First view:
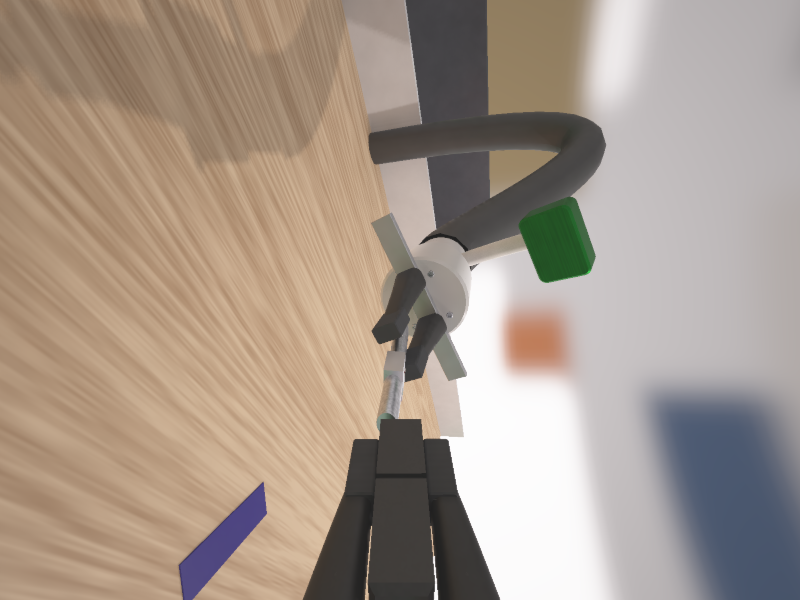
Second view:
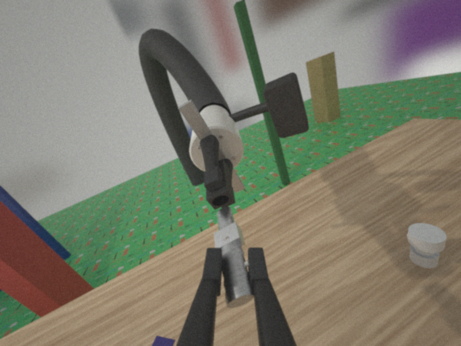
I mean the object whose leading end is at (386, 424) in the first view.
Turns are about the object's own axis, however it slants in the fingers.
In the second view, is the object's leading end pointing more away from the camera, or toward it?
away
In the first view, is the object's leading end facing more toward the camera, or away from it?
toward
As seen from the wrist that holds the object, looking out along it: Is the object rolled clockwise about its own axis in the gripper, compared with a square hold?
no
